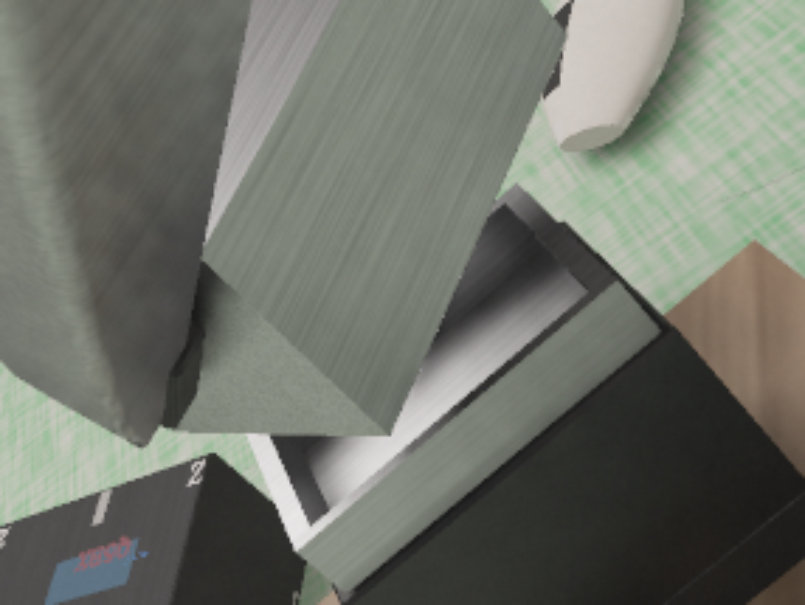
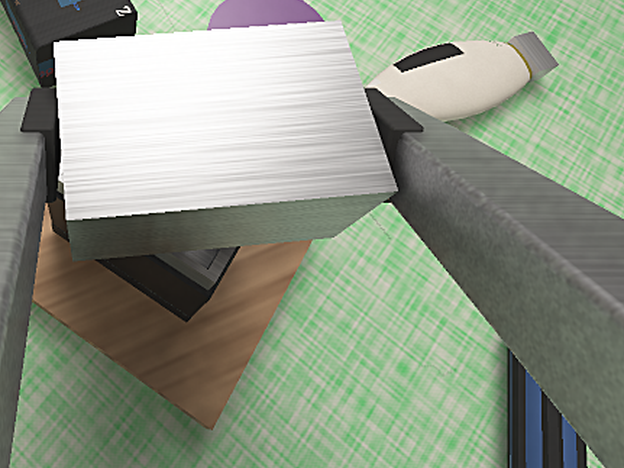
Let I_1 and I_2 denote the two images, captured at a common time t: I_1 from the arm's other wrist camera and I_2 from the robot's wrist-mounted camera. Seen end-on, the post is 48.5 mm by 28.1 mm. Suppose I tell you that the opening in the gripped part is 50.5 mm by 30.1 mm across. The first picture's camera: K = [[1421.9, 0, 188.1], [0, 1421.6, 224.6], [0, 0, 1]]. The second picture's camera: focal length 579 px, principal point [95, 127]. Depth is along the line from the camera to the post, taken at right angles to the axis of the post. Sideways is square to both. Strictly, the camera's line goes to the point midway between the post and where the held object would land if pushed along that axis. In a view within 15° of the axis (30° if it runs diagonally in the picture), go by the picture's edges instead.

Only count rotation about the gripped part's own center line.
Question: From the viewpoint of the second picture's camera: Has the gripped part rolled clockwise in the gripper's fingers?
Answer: No
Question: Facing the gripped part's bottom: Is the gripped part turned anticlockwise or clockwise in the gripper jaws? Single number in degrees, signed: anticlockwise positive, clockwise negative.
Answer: -5.2
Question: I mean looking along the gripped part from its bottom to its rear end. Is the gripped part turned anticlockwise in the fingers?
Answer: No
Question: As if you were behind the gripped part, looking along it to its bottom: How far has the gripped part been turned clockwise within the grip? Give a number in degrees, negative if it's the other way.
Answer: -5.2
